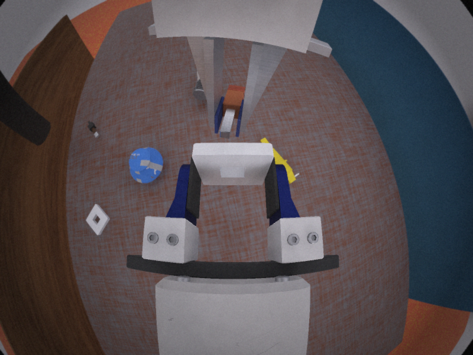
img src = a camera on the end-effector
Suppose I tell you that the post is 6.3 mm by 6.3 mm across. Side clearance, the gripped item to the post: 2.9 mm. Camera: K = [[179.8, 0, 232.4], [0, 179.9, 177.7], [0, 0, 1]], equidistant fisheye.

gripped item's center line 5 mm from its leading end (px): (232, 170)
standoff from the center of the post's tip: 26.3 mm
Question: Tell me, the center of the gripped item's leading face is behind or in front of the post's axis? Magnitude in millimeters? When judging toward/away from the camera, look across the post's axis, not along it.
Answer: in front, 11.1 mm
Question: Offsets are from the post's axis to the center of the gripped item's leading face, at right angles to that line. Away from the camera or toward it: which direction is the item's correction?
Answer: Away from the camera.
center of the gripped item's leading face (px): (232, 161)
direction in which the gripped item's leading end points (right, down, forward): [0.00, -0.92, 0.39]
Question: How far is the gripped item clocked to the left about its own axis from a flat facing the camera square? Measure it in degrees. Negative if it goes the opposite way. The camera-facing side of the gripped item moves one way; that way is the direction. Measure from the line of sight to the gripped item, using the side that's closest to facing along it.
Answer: 0.0
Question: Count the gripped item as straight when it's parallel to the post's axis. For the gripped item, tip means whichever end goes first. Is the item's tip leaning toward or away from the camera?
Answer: It's leaning toward the camera.
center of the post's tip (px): (224, 135)
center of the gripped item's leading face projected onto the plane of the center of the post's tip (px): (240, 126)
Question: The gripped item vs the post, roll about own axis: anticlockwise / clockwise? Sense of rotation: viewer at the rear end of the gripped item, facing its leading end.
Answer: anticlockwise
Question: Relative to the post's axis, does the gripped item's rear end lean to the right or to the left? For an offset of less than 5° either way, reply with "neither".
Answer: right
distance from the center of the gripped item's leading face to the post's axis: 13.6 mm
